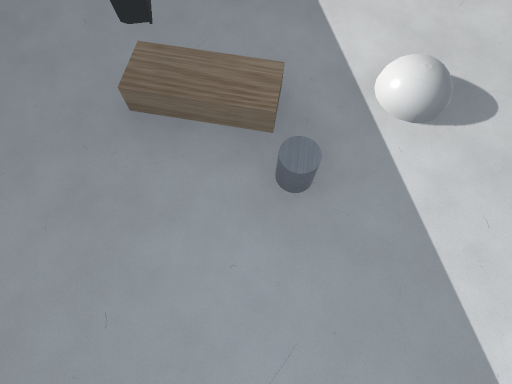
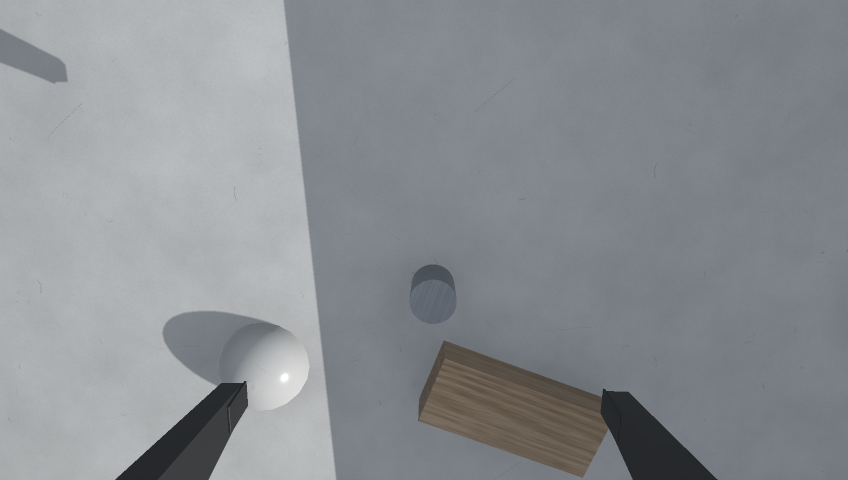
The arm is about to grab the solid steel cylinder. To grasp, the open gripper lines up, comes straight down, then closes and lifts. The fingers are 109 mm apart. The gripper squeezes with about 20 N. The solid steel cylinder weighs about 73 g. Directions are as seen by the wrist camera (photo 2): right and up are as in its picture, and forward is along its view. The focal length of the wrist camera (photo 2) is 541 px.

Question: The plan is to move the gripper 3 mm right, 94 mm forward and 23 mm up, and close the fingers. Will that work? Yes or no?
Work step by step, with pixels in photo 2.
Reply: Open fingertips: [316, 291] and [543, 296]
Their height above the table: 17 mm
Way in: clear.
The fingers overlap it by 8 mm from their tips.
Width at the pads: 21 mm
Once gripped, the pads press on it head-on.
Weight: about 73 g
Center of mass: [432, 293], 1 mm horizontally from the middle of where it's gripped
The pads can hold that.
Answer: Yes
